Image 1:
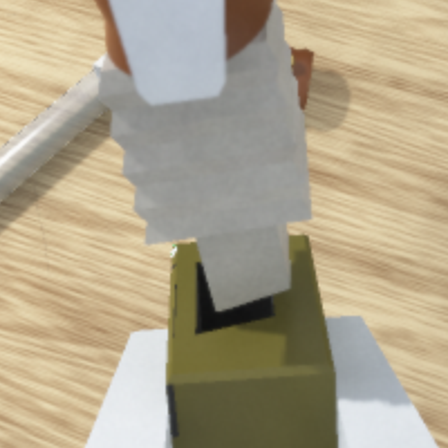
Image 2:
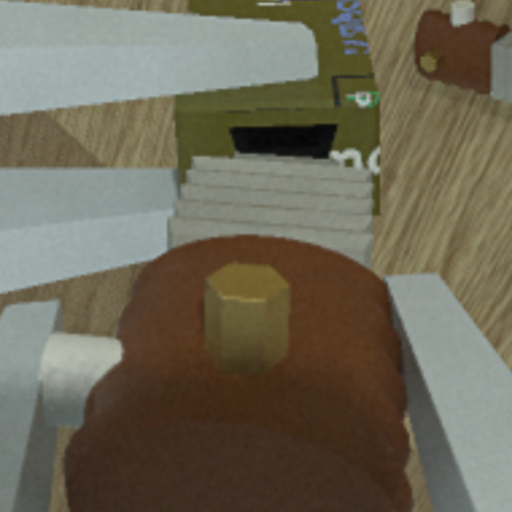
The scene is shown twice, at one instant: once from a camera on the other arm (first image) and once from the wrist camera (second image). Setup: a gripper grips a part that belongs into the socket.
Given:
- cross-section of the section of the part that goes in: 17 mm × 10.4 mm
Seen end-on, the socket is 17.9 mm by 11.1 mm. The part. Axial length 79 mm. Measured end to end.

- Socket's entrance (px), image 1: (233, 293)
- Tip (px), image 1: (254, 268)
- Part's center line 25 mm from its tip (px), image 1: (217, 120)
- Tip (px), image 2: (286, 185)
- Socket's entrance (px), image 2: (284, 155)
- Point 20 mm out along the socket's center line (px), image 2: (286, 224)
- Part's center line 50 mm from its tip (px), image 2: (257, 349)
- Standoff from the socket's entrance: 4 mm
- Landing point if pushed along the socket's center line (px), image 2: (286, 172)
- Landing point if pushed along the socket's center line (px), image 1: (256, 291)
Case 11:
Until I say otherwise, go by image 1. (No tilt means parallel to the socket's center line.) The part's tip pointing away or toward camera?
away
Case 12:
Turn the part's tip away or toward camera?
toward
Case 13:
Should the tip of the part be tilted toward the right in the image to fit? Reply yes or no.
no
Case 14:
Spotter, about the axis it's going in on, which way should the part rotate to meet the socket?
Counterclockwise
